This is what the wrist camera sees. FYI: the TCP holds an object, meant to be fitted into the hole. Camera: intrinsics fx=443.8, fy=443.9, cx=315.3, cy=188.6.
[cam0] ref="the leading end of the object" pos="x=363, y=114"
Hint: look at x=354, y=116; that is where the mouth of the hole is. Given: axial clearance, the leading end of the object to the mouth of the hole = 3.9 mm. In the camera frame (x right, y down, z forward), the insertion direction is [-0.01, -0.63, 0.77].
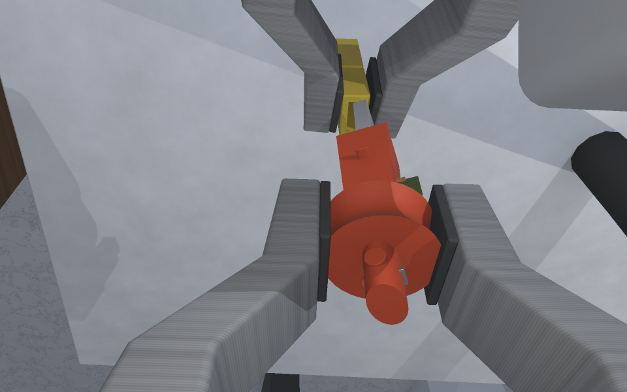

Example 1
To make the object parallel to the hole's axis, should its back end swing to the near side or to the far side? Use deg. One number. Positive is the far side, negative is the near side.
-1

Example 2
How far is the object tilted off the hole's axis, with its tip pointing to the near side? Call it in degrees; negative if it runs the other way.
1

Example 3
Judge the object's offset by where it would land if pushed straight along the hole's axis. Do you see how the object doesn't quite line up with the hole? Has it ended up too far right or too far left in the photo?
It's ended up too far right.

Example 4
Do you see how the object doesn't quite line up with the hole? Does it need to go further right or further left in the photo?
It needs to go further left.

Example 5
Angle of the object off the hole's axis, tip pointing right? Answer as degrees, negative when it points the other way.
2

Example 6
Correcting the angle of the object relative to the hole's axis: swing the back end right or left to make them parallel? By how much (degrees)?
Right, 2°

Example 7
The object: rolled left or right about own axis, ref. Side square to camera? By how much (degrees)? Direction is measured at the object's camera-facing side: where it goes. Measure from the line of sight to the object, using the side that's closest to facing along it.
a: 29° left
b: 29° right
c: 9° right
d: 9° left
d

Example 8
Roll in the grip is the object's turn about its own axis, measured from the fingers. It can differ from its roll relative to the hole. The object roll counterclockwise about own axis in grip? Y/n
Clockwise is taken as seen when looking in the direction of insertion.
Yes

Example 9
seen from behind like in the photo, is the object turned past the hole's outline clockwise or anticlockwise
anticlockwise

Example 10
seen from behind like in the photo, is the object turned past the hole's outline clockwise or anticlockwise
anticlockwise

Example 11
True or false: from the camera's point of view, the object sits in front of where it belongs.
True

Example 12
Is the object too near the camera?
Yes

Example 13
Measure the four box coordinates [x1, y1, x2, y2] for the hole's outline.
[346, 101, 362, 131]

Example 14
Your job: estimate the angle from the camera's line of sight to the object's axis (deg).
32°

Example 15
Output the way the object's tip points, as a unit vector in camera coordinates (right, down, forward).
[0.02, -0.66, 0.76]

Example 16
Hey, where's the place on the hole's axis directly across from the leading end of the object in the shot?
x=355, y=122

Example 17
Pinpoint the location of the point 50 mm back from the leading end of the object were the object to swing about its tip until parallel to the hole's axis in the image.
x=385, y=225

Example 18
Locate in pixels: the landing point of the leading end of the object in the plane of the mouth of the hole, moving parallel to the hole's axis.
x=362, y=107
